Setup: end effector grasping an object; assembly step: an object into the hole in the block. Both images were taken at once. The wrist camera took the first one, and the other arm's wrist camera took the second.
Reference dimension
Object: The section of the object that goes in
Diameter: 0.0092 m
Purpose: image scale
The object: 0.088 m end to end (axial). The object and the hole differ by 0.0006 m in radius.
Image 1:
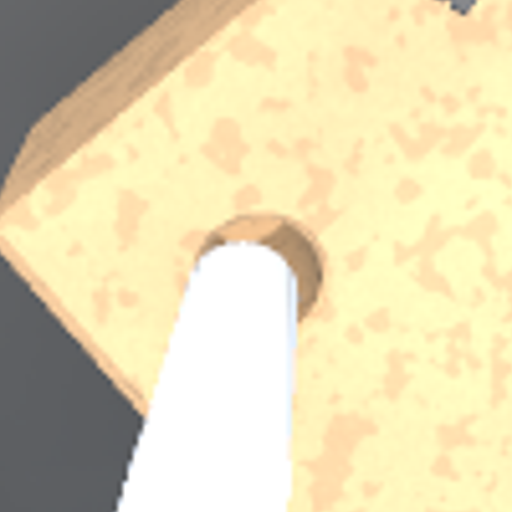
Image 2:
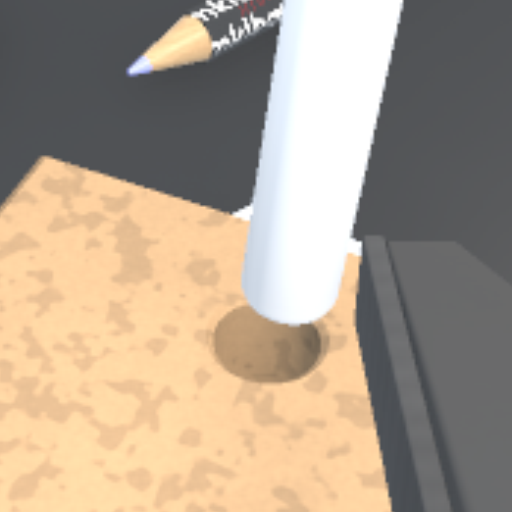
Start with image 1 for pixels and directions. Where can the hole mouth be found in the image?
(261, 280)

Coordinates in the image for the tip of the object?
(242, 294)

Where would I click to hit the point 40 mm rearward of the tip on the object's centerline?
(214, 453)

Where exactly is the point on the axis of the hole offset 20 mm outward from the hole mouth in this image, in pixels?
(273, 344)

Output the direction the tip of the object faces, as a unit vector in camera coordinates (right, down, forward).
[0.08, -0.36, 0.93]

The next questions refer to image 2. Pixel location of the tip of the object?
(288, 293)

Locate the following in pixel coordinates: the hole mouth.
(267, 336)

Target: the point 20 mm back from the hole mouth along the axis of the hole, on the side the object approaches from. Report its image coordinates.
(279, 182)

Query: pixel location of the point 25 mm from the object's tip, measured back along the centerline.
(328, 77)

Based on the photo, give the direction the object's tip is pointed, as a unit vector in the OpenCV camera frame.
[-0.07, 0.76, 0.65]

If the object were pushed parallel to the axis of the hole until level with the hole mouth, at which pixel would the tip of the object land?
(284, 332)

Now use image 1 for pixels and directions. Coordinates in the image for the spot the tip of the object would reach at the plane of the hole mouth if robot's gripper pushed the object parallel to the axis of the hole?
(240, 278)

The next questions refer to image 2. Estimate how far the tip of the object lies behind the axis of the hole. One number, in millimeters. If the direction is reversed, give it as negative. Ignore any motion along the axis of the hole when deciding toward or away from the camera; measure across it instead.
0.8

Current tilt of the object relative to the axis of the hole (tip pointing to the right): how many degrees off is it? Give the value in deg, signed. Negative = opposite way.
-4

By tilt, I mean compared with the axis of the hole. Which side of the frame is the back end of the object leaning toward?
Right

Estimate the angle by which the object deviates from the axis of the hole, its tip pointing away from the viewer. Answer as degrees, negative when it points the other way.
-2

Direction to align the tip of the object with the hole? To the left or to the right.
left

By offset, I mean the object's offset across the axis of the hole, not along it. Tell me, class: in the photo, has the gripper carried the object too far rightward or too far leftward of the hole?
It has carried it too far rightward.

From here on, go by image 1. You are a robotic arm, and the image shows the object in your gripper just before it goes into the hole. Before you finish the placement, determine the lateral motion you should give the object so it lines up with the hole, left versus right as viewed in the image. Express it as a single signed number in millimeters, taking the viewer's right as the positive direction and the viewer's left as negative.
+1.8 mm

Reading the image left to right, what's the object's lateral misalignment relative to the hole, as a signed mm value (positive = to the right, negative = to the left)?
-1.8 mm

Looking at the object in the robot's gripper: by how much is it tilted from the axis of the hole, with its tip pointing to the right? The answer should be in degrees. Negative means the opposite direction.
5

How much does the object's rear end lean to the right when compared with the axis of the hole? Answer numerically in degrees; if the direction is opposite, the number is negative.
-5
